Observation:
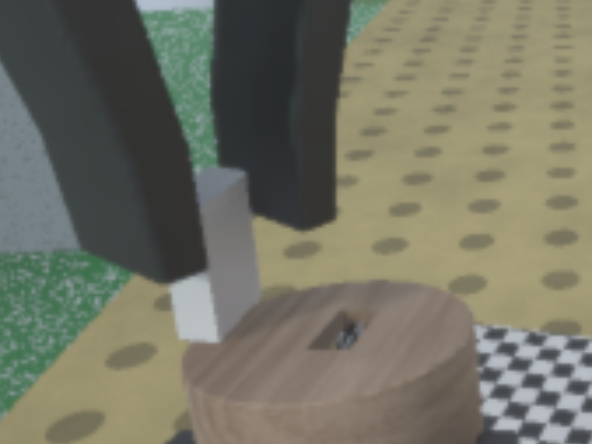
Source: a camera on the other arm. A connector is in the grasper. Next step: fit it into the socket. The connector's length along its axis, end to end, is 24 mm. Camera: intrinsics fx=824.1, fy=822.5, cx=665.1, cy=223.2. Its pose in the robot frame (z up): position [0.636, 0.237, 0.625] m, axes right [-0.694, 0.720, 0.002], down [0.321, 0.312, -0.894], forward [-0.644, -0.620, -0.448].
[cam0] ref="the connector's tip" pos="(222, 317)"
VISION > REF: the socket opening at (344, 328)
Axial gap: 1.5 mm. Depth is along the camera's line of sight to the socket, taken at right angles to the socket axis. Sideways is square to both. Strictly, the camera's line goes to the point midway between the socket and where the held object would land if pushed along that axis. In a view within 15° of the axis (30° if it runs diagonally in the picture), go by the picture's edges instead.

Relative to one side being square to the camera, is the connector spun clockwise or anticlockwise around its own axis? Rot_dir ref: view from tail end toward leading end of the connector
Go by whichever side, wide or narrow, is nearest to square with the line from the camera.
clockwise
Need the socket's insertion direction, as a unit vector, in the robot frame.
[0.09, 0.09, -0.99]
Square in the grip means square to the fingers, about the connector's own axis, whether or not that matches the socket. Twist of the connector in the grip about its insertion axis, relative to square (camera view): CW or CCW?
CCW
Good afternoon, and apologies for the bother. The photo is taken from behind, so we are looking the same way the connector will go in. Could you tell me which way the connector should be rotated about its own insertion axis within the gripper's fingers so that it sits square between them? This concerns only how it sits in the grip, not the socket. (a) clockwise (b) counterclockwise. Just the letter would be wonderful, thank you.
a
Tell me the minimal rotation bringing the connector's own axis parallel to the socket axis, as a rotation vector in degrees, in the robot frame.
[9, -1, 1]
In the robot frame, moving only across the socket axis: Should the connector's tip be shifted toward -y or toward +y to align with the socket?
+y
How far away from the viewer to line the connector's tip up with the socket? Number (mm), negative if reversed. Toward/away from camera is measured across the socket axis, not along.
-10.6
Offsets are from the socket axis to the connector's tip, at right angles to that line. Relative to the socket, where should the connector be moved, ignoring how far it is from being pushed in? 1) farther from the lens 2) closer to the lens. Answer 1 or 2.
2
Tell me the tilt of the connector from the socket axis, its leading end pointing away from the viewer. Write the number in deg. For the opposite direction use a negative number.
+9
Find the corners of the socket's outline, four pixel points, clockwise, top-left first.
(340, 309), (380, 309), (349, 350), (304, 350)
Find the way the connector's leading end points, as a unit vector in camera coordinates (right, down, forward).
[-0.10, 0.89, 0.44]
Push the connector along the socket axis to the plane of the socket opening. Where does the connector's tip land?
(224, 325)
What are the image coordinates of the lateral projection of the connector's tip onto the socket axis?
(343, 320)
